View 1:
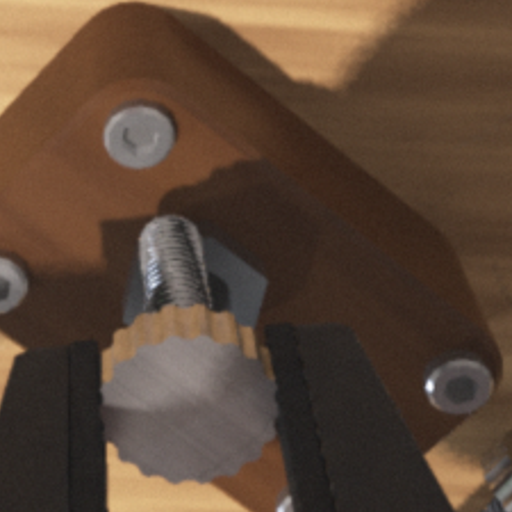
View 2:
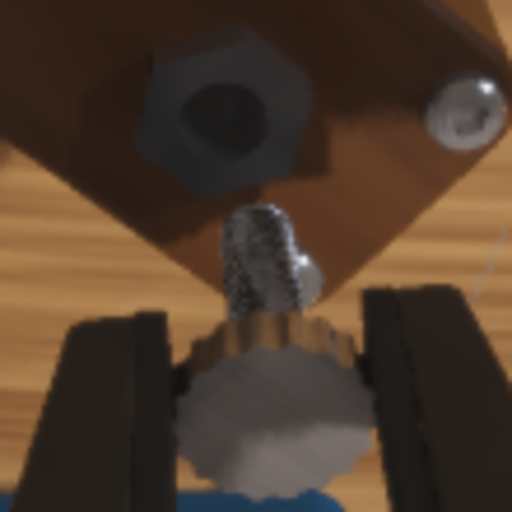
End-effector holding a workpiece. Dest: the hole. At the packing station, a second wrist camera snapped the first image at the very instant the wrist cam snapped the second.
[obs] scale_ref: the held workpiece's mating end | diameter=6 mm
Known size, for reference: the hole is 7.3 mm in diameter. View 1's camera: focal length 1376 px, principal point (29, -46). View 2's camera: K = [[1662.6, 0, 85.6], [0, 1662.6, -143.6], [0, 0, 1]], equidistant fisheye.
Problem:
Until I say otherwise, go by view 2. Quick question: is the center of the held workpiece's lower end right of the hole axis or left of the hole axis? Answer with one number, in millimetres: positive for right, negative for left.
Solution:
1.9
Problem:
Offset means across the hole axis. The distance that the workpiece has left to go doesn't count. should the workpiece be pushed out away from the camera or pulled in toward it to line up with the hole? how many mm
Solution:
pulled in toward the camera, 9.0 mm
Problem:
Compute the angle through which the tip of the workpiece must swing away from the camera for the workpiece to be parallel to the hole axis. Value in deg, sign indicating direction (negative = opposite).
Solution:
0
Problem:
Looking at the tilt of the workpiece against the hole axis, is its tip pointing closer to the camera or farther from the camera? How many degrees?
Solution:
0°
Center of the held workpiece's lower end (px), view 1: (170, 240)
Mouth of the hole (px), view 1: (194, 301)
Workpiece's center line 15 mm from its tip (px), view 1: (180, 338)
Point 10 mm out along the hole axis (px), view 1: (203, 365)
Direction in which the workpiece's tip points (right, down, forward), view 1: [0.04, -0.36, 0.93]
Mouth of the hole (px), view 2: (223, 122)
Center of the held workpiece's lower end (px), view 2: (256, 232)
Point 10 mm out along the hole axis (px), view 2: (228, 189)
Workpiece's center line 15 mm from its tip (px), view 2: (267, 344)
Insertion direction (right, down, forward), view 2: [0.04, -0.36, 0.93]
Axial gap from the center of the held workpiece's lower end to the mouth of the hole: 2.8 mm
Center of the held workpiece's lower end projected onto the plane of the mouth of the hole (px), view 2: (254, 213)
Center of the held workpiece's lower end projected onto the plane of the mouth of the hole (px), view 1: (168, 224)
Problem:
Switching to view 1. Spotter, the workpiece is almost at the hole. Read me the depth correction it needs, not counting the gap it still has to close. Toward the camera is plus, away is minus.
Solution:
-9.0 mm
